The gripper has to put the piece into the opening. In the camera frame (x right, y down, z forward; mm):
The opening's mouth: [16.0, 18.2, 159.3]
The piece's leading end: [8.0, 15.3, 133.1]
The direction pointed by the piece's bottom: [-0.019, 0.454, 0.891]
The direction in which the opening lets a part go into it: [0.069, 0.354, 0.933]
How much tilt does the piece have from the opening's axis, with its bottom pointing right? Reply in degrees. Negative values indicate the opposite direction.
-5
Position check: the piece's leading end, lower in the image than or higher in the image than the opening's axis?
lower
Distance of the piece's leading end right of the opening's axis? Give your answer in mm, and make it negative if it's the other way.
-6.2
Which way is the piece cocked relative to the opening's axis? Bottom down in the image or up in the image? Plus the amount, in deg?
6° down
